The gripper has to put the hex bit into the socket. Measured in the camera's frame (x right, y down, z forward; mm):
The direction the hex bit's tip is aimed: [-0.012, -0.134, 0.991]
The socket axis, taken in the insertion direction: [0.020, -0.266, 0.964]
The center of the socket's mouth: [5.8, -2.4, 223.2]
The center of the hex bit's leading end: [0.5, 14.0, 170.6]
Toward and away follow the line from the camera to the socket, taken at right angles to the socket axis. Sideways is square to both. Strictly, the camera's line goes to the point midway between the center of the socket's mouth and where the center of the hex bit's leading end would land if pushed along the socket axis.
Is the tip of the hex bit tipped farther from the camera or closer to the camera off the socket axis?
farther

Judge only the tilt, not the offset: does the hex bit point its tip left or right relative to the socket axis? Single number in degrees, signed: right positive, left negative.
-2

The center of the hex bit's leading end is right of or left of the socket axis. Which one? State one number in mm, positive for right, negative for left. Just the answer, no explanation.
-4.1

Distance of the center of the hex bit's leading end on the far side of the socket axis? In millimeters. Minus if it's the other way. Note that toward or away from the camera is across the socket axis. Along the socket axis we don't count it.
1.8
